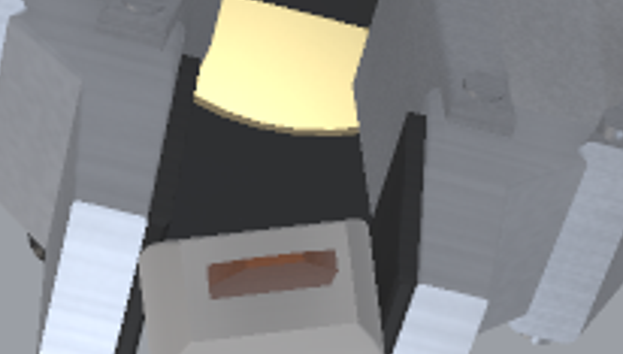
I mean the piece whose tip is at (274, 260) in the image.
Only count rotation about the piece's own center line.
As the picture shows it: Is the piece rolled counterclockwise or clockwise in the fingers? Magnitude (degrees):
Counterclockwise, 20 deg
